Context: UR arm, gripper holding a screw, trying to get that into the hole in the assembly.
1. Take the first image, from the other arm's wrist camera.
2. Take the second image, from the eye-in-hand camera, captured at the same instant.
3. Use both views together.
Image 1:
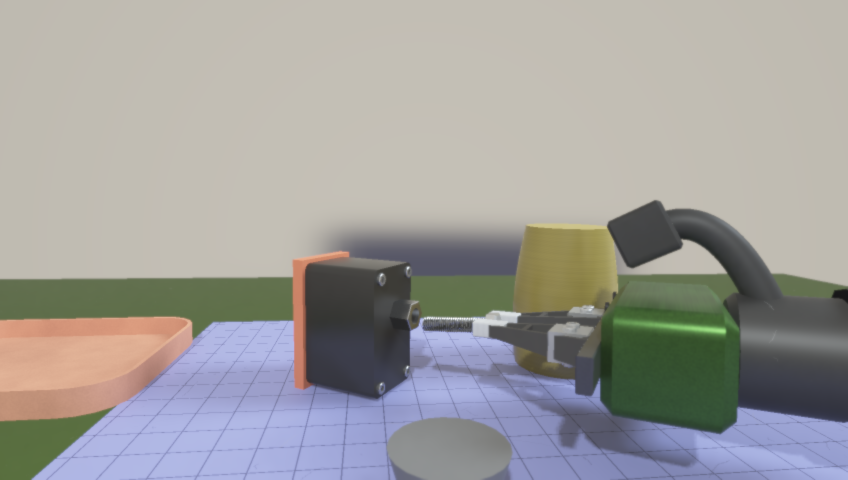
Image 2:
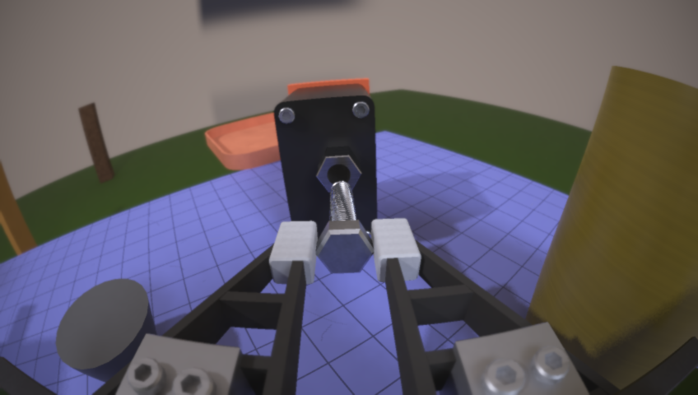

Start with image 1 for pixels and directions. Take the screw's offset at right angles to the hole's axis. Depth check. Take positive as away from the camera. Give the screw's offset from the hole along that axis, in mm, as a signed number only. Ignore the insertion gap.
+2
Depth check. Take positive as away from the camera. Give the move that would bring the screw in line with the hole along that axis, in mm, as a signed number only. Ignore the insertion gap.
-2
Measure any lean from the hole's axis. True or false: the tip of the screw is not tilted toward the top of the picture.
True
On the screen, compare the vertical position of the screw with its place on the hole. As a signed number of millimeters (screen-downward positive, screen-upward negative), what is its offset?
+4 mm
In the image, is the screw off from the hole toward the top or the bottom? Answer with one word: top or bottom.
bottom
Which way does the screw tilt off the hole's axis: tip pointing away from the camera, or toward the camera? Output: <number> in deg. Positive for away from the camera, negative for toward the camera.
0.0
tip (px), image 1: (425, 324)
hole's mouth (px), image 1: (415, 316)
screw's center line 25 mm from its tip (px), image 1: (467, 325)
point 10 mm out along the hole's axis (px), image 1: (431, 318)
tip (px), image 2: (341, 191)
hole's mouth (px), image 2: (338, 175)
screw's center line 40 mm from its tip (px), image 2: (344, 249)
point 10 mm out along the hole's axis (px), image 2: (338, 186)
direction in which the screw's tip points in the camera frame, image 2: [-0.03, -0.38, 0.93]
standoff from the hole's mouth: 6 mm
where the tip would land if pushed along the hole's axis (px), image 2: (341, 184)
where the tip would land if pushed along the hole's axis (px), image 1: (415, 322)
